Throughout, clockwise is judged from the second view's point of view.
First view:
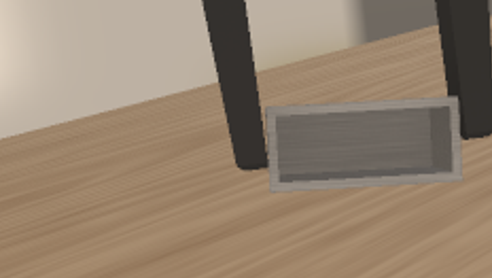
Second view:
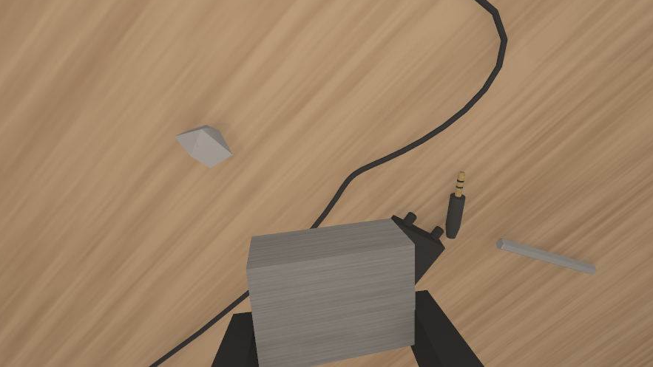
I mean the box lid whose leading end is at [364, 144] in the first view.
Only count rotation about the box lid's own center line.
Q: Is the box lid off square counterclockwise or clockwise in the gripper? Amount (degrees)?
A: counterclockwise, 4.8°
